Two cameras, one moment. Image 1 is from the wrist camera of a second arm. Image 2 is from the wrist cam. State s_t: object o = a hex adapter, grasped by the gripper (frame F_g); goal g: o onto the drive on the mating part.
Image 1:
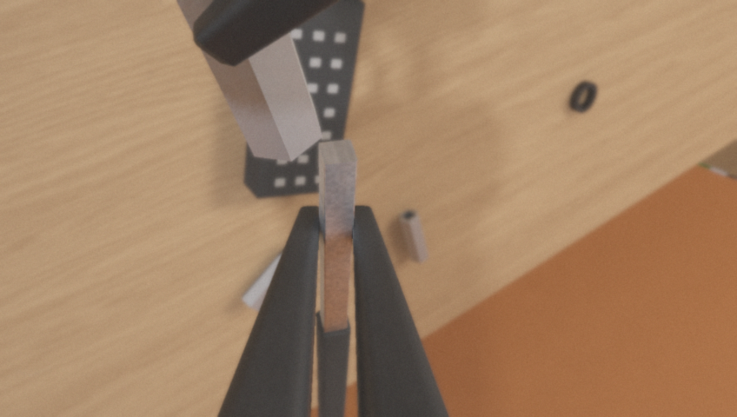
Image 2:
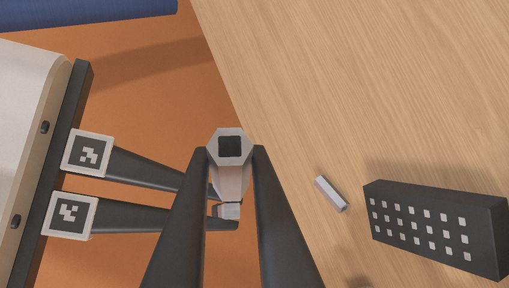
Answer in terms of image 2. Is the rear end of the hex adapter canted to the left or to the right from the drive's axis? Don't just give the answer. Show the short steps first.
Leading end at (231, 186)
30 mm back along its center line: (230, 157)
If it were straight, that would be at (238, 180)
The difference has a component of 8.5 px to the left
At about 3.21 px/mm, that's 8.5 / 3.21 = 2.6 mm
Its rear end leans asin(2.6 / 30) = 5° that way, so its leading end points to the right
Answer: Left
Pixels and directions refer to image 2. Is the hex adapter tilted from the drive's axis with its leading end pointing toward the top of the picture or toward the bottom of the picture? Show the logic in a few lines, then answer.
Leading end at (231, 186)
30 mm back along its center line: (230, 157)
If it were straight, that would be at (238, 180)
The difference has a component of 22.5 px toward the top of the picture
At about 3.2 px/mm, that's 22.5 / 3.2 = 7.0 mm
Its rear end leans asin(7.0 / 30) = 13° that way, so its leading end points toward the bottom of the picture
Answer: Down
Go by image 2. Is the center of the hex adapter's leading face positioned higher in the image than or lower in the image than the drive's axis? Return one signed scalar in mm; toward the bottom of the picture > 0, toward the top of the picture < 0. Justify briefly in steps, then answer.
Leading end at (231, 186), drive at (232, 211)
Gap along the axis ≈ 6.1 mm
Pushed straight on, it lands at (229, 187)
Its miss has a component of 23.8 px toward the top of the picture
Scale that way ≈ 2.51 px/mm
Offset = 23.8 / 2.51 = 9.5 mm
Answer: -9.5
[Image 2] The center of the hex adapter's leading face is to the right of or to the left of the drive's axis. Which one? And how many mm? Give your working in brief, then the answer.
Leading end at (231, 186), drive at (232, 211)
Gap along the axis ≈ 6.1 mm
Pushed straight on, it lands at (229, 187)
Its miss has a component of 2.6 px to the left
Scale that way ≈ 2.48 px/mm
Offset = 2.6 / 2.48 = 1.0 mm
Answer: Left, 1.0 mm
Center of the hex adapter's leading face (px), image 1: (286, 133)
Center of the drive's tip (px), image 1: (337, 151)
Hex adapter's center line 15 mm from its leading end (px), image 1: (258, 66)
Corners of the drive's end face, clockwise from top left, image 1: (318, 142), (350, 139), (358, 160), (324, 164)
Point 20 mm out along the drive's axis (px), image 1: (340, 57)
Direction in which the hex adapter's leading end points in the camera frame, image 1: [0.15, 0.57, 0.81]
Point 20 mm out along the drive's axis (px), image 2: (236, 211)
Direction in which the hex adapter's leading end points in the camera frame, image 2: [-0.05, 0.40, 0.91]
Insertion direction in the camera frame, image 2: [-0.14, 0.18, 0.97]
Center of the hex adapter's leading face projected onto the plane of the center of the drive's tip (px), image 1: (287, 159)
